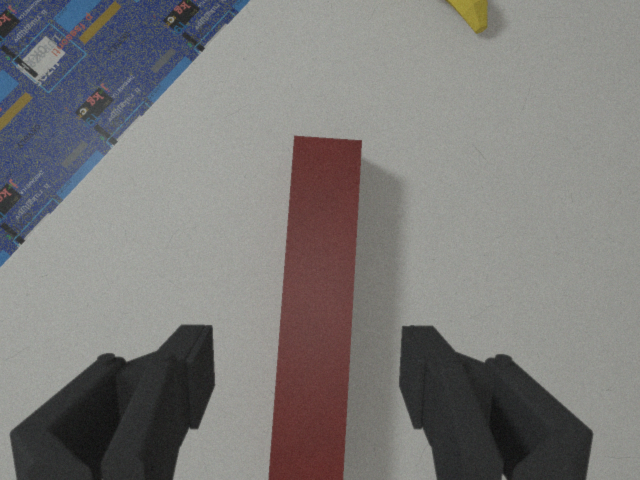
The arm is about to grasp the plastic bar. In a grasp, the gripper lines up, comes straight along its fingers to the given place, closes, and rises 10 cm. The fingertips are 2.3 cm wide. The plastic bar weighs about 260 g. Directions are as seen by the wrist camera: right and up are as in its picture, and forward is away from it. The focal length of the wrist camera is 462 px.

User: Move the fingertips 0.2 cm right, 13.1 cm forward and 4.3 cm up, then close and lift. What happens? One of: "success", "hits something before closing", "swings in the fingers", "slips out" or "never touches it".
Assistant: success

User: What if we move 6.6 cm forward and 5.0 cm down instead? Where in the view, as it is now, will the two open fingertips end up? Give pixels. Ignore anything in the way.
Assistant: [245, 424] and [376, 423]

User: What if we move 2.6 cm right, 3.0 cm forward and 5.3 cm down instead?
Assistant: [293, 465] and [449, 465]

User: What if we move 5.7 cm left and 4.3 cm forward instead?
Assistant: [106, 330] and [253, 331]

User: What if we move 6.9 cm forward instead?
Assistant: [246, 320] and [375, 320]

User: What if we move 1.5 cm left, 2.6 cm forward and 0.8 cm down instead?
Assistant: [191, 359] and [352, 360]

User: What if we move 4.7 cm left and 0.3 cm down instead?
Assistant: [77, 365] and [263, 365]

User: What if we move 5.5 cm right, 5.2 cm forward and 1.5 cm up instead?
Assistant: [360, 294] and [500, 295]

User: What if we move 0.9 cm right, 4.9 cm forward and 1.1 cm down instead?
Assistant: [258, 353] and [401, 353]
